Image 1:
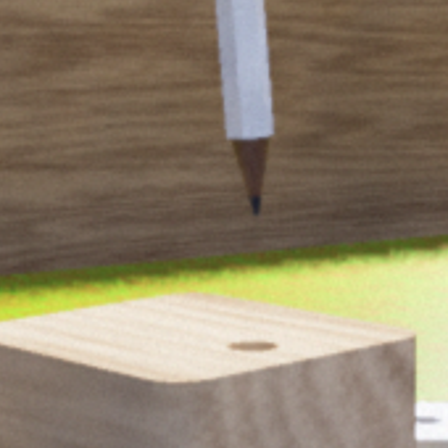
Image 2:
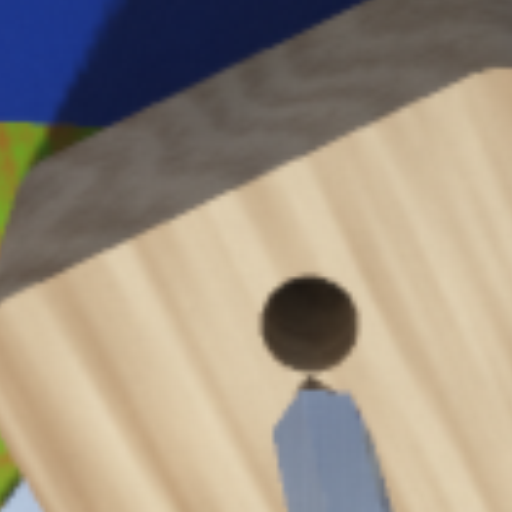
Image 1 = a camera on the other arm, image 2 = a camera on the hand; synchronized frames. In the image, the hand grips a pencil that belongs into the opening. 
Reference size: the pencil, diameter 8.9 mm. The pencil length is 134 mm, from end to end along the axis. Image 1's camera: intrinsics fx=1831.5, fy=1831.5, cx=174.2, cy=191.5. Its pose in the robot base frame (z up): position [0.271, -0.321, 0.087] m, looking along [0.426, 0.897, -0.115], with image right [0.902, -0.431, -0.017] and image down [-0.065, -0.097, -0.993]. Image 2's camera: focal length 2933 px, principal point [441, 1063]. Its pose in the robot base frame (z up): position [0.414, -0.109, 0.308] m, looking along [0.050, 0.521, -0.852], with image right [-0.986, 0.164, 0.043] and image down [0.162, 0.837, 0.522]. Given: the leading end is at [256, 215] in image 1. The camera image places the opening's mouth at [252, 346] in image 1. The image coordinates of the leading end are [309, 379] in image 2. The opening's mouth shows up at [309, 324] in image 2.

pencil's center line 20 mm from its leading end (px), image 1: [248, 108]
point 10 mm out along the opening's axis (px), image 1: [252, 294]
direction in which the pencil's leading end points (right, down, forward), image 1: [0.08, 0.99, 0.14]
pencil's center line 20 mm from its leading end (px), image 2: [326, 453]
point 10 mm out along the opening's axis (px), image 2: [310, 356]
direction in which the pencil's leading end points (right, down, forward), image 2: [-0.11, -0.52, 0.85]
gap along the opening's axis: 25.3 mm
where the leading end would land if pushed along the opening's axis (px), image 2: [308, 298]
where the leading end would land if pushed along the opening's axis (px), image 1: [257, 348]

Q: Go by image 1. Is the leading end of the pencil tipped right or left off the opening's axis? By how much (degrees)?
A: 4° right

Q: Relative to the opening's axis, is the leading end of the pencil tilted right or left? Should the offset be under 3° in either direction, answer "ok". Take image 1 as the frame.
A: right

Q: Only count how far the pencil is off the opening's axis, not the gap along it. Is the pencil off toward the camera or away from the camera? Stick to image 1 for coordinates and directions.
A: toward the camera

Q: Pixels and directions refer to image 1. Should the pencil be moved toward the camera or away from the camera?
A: away from the camera

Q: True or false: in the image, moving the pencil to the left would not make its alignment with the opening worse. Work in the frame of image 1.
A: True

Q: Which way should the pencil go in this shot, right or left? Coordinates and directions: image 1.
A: It should go left.
